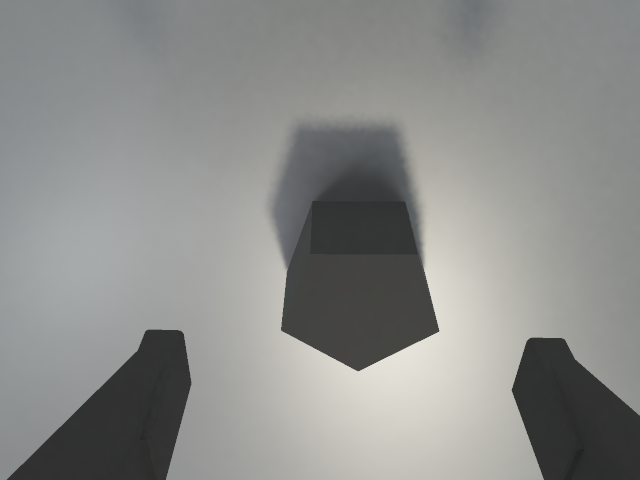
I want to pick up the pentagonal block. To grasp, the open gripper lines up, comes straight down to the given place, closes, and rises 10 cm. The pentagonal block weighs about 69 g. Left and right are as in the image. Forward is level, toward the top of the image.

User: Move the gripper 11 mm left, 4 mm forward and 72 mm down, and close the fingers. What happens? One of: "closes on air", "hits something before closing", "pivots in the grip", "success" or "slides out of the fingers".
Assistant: success
